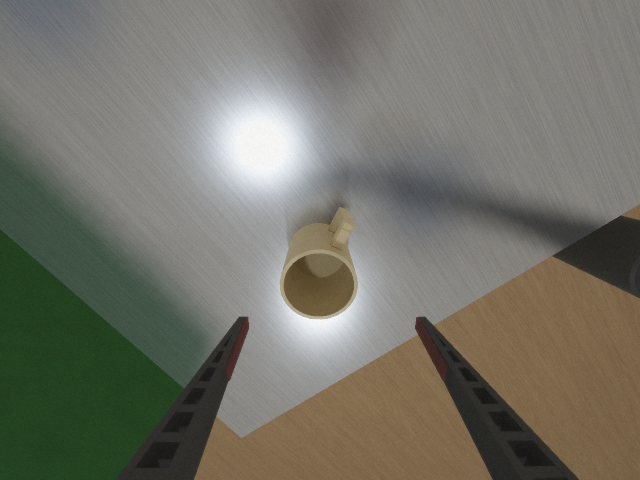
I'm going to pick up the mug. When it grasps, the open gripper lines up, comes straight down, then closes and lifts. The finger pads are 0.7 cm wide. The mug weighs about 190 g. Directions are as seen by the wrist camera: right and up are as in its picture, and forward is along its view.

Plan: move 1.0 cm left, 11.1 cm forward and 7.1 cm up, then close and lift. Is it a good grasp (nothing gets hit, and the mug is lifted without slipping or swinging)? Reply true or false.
false
